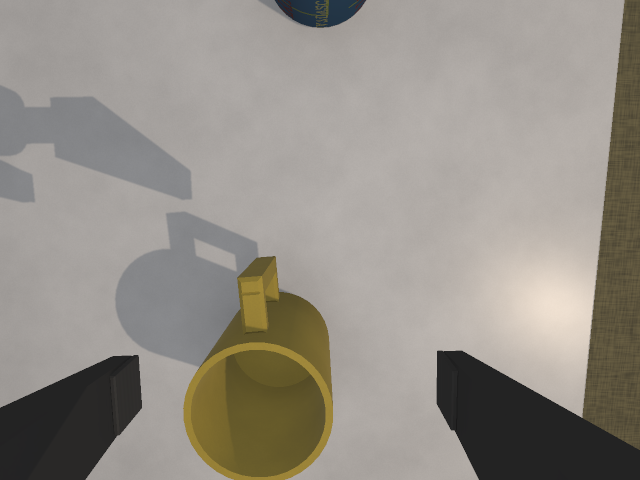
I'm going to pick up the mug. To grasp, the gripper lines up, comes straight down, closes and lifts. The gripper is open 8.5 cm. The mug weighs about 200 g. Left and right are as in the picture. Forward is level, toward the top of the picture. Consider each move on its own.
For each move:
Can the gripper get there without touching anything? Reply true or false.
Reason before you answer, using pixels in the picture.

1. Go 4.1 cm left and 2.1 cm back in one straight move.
Path of the gripper's tip: (288, 379) to (150, 448)
Height above the table: 16.4 cm to 16.4 cm
Nothing is in the way.
Answer: true

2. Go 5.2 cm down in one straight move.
Path of the gripper's tip: (288, 379) to (298, 322)
Height above the table: 16.4 cm to 11.2 cm
Nothing is in the way.
Answer: true
